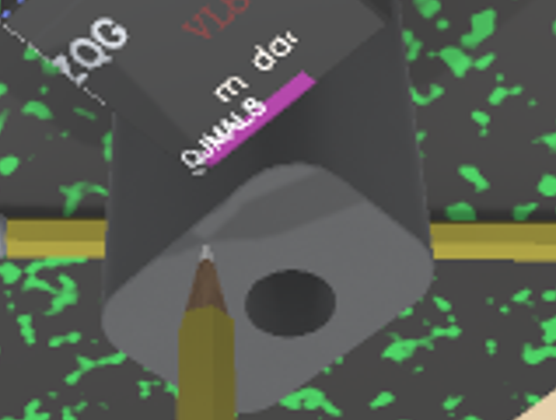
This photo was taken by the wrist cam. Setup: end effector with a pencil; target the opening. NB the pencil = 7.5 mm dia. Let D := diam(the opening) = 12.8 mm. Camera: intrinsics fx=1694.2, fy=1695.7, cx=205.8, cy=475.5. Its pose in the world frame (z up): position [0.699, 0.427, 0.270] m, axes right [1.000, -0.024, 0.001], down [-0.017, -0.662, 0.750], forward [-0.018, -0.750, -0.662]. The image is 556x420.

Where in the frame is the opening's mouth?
(290, 304)
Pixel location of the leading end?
(206, 246)
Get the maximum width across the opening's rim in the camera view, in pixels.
91 px
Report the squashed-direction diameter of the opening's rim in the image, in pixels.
67 px
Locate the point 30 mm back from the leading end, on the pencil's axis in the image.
(206, 408)
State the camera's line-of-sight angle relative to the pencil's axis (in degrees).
41°
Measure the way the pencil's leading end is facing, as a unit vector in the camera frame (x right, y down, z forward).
[0.00, -0.75, 0.66]
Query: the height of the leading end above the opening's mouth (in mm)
1.1 mm
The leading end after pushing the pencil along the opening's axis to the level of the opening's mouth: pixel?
(206, 241)
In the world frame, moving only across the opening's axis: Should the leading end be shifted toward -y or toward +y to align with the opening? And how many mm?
-y, 11.8 mm
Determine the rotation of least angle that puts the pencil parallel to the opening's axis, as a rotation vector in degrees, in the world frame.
[0, 0, 0]
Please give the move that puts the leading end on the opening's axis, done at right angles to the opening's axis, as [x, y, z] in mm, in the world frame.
[11.5, -11.8, 0.0]
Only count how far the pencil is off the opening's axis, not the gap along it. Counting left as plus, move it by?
-11.3 mm
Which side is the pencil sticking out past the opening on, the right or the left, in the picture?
left
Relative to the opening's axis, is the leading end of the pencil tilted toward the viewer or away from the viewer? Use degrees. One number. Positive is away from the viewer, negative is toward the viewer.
0
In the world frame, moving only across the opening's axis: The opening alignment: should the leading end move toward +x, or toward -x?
+x
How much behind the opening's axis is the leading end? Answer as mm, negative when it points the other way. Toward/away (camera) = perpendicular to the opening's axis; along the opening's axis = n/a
-12.0
